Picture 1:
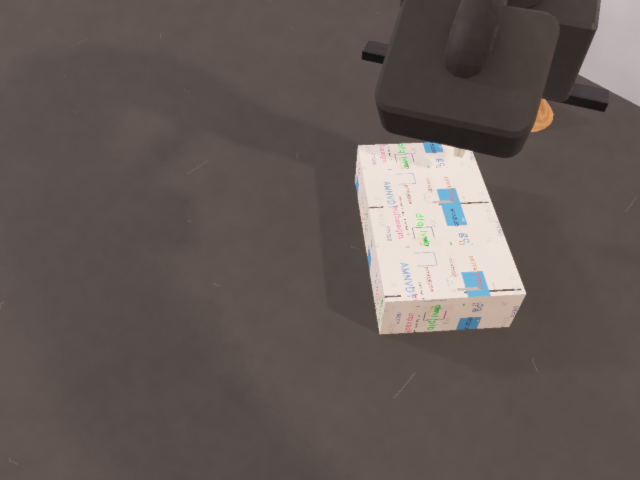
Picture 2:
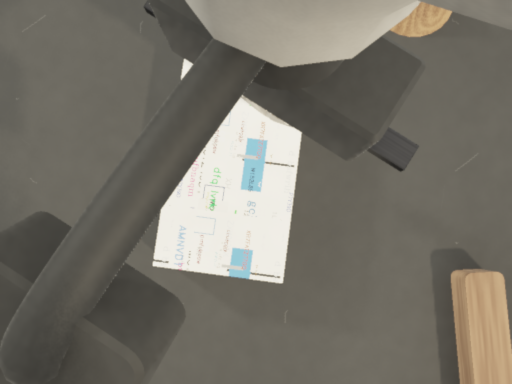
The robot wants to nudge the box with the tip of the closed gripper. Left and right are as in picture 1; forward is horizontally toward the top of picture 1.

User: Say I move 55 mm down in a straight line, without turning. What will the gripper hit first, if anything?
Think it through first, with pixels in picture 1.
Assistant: Path of the gripper's tip: (458, 154) to (442, 215)
Height above the table: 51 mm to -5 mm
After 18 mm, a finger hits the box at (453, 172).
Answer: The box
